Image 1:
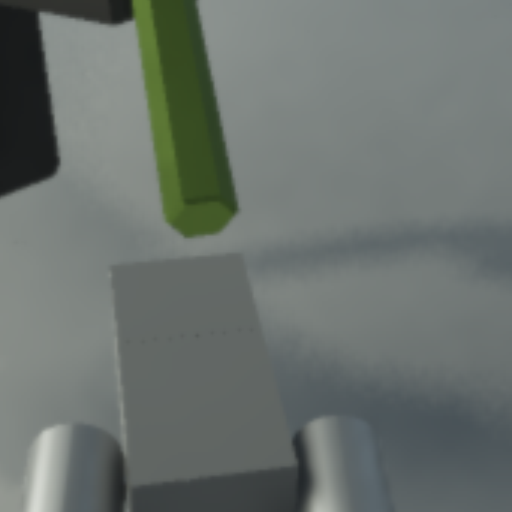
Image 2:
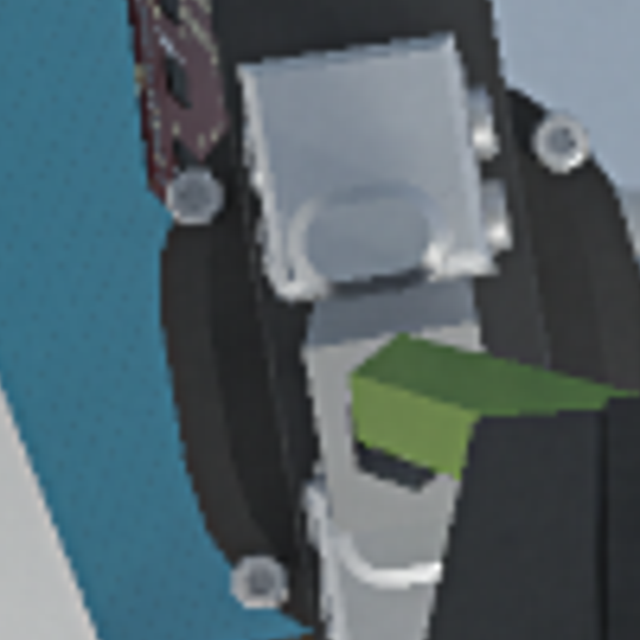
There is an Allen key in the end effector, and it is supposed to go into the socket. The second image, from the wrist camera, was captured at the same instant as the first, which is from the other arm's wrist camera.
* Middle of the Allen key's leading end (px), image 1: (202,219)
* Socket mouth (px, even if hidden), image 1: (177,306)
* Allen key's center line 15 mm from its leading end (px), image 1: (182,104)
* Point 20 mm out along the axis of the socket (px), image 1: (156,181)
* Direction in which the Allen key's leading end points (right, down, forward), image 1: [0.17, 0.69, -0.70]
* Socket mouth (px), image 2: (406,429)
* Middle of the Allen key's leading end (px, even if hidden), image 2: (404,396)
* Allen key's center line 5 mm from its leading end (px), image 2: (435,406)
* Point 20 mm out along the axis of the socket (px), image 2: (407,491)
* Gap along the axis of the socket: 11.9 mm
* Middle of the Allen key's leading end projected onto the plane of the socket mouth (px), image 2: (404,366)
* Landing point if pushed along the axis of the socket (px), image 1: (220,297)

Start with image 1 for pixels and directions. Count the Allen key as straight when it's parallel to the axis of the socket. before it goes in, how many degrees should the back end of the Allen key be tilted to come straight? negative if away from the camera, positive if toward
-19.8°

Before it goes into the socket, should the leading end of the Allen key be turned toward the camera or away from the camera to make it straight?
toward

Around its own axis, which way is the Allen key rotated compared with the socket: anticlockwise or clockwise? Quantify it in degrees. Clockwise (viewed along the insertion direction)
3.6° clockwise

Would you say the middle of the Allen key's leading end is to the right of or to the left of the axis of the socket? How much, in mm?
3.8 mm right

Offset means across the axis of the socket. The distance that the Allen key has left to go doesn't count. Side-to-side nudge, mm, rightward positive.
-3.8 mm
